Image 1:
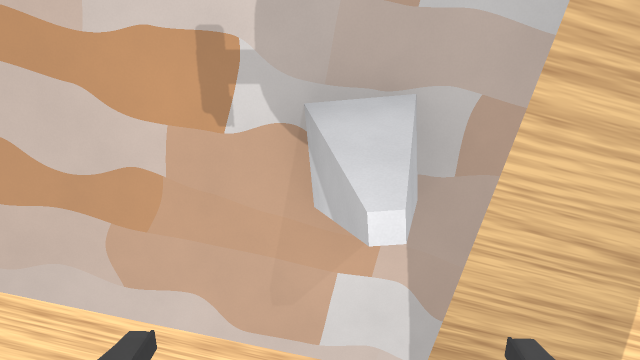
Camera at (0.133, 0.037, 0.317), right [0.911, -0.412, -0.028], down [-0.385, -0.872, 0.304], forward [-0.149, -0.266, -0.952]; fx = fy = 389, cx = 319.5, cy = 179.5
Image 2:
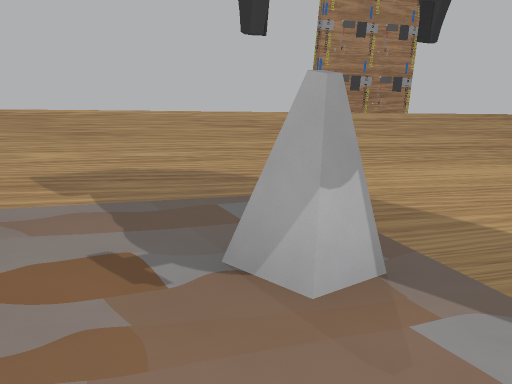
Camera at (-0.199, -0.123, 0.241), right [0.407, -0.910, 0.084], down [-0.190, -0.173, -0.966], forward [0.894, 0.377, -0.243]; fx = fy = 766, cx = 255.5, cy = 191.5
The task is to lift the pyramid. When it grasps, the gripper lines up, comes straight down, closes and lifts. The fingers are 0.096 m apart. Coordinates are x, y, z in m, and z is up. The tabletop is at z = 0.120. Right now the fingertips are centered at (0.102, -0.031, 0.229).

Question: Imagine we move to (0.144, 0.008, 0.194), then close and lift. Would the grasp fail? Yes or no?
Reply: Yes

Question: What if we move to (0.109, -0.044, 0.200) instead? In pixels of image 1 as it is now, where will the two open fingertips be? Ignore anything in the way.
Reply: (226, 304) and (500, 309)
